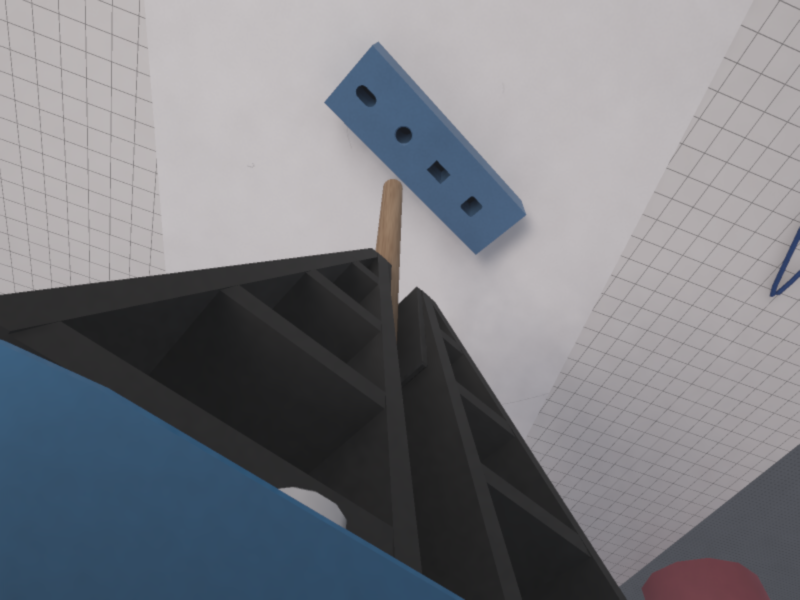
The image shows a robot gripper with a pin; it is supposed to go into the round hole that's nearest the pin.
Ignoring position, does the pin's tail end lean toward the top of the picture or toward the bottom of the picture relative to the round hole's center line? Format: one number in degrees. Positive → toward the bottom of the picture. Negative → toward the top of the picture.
4
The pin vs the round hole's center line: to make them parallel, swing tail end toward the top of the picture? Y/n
yes
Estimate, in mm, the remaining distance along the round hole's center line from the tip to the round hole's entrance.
Unclear from nearly end-on: roughly 38 to 57 mm. A look from the side would settle it.
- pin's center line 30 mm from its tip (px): (388,241)
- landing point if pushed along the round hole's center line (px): (405,146)
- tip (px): (392,188)
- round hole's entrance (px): (403,135)
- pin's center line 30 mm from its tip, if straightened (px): (379,232)
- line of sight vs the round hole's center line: 14°
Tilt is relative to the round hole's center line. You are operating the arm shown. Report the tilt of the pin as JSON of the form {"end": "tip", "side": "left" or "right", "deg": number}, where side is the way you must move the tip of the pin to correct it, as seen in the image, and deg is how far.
{"end": "tip", "side": "right", "deg": 4}
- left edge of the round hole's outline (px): (395,135)
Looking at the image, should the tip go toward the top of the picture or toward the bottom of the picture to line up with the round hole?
up
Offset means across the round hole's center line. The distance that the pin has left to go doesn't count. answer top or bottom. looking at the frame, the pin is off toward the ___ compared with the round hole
bottom
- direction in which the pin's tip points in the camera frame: [0.02, -0.60, 0.80]
